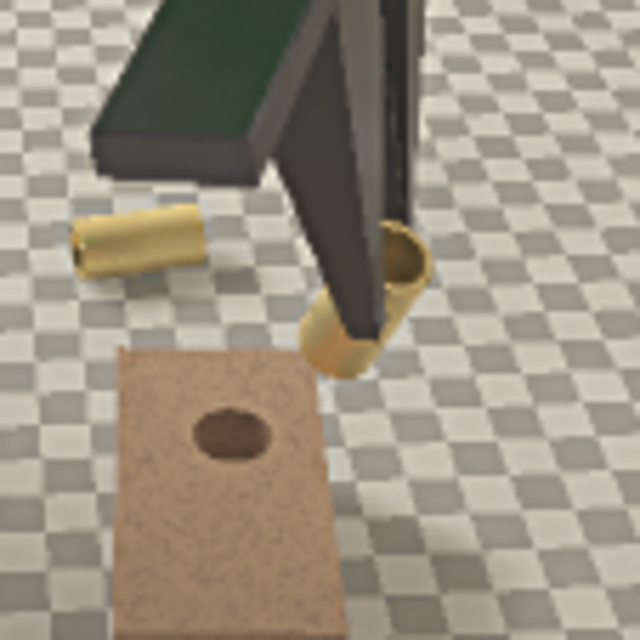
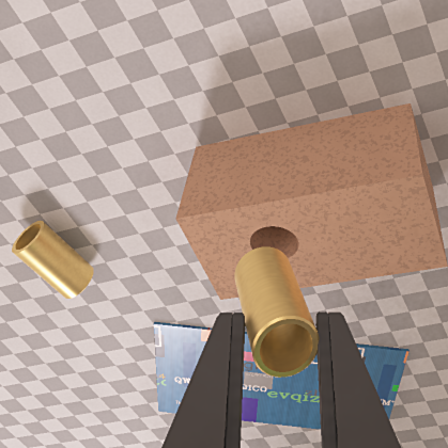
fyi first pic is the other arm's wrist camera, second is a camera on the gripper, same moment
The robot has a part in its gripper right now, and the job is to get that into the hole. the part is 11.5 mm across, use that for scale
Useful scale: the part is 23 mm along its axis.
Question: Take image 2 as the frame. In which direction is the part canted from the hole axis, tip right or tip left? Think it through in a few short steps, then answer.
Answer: Tip at (263, 273)
20 mm back along its center line: (282, 336)
If it were straight, that would be at (252, 368)
The difference has a component of 26.9 px right
At about 5.78 px/mm, that's 26.9 / 5.78 = 4.7 mm
Its tail end leans asin(4.7 / 20) = 14° that way, so its tip points left
Answer: left
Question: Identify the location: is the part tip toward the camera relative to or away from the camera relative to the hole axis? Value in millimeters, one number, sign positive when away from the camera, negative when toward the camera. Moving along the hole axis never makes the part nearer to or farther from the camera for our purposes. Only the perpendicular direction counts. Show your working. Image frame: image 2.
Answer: Image 2: tip at (263, 273), hole at (274, 243)
Image 1: tip at (336, 343), hole at (232, 435)
Let g be the gap along the axis, d the offset away from image 2's camera, and s the offset to the right in image 2
s ≈ -1.8 mm
In image 2 it looks 5.9 mm out along the axis: 0.76 g + 0.65 d = 5.9
In image 1 it looks 14.0 mm across the axis (right is positive): -0.95 d - 0.31 s = 14.0
Solving: g = 19.9 mm, d = -14.1 mm
Answer: -14.1
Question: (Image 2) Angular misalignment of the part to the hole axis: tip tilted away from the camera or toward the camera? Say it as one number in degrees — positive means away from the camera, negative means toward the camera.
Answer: 22
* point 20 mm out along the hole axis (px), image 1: (236, 325)
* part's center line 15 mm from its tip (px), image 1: (372, 288)
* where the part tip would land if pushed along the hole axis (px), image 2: (271, 200)
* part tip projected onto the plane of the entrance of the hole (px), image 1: (328, 453)
